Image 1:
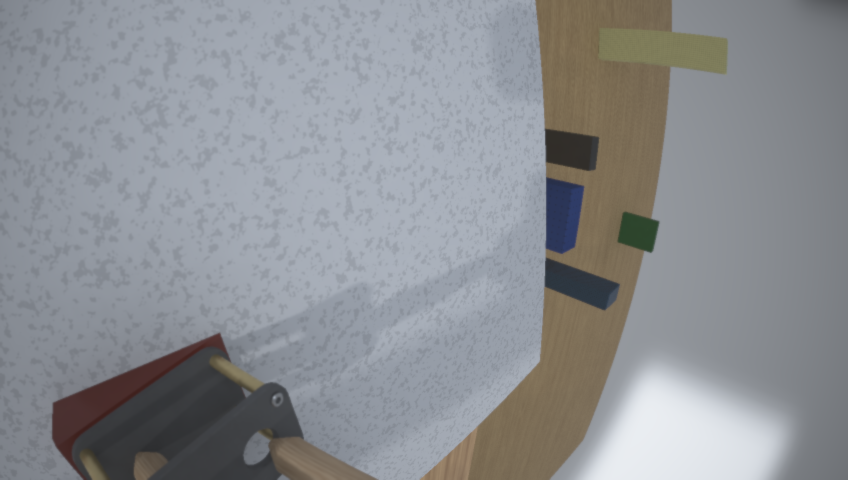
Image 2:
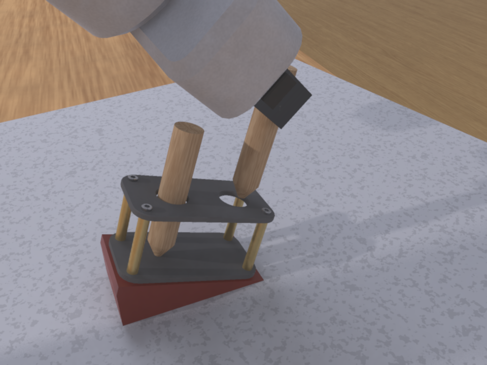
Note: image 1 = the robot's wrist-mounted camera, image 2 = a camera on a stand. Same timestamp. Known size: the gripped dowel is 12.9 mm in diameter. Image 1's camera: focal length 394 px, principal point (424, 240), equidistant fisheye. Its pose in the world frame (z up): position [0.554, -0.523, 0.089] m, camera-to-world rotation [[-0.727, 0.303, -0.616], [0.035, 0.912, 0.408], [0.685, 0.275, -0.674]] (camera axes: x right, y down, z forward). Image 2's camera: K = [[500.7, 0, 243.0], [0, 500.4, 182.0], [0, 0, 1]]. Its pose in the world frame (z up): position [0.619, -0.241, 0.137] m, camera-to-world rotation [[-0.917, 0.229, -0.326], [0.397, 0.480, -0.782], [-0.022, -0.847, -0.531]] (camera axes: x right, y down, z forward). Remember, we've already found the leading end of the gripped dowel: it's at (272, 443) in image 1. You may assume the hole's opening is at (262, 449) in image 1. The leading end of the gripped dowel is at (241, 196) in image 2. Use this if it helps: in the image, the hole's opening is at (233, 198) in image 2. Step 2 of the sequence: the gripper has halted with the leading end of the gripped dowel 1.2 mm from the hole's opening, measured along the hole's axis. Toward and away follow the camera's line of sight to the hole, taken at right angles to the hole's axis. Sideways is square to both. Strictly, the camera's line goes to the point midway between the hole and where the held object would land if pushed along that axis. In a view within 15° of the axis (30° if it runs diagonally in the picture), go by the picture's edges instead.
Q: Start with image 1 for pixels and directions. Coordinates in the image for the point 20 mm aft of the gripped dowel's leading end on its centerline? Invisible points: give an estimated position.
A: (321, 474)

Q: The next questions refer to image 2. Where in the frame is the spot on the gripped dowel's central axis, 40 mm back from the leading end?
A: (265, 119)

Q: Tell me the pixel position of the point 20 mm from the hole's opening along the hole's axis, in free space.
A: (245, 160)

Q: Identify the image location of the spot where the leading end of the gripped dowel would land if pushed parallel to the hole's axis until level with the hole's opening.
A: (240, 198)

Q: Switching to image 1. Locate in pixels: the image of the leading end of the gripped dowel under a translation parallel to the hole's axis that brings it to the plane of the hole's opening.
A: (269, 442)

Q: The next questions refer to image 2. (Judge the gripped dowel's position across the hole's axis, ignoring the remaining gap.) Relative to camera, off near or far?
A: Far

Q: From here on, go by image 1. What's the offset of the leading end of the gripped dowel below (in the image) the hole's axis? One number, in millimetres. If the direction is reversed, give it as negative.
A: -3.4

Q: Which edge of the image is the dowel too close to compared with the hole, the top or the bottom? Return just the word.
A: top
